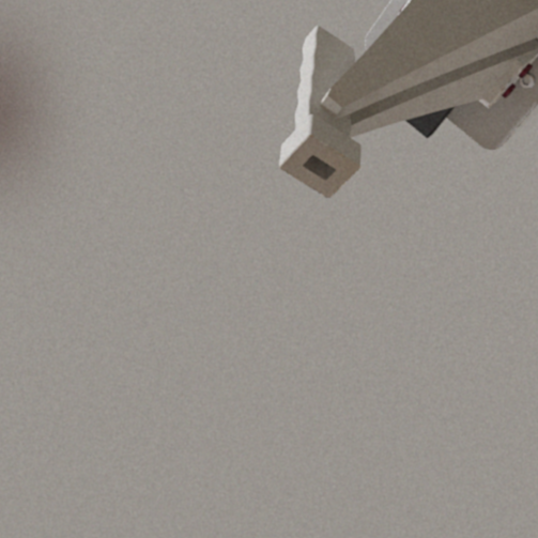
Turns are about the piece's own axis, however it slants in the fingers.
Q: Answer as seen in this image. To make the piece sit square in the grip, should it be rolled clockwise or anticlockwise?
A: anticlockwise
